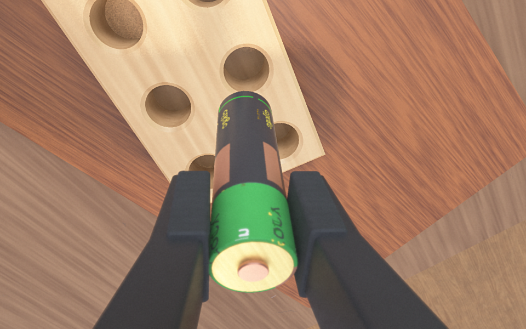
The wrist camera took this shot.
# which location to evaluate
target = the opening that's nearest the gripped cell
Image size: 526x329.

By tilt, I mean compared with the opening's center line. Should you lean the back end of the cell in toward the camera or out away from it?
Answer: toward
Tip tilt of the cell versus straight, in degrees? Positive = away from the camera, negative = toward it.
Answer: -8°
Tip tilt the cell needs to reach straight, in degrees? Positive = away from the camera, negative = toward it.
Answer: +8°
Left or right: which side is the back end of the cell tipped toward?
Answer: Left
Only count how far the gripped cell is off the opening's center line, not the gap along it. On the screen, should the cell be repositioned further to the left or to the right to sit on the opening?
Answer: It should be repositioned further to the right.
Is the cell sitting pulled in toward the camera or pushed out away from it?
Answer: Pushed out away from the camera, 3.6 mm.
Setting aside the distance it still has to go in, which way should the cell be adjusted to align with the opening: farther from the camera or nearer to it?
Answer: Nearer
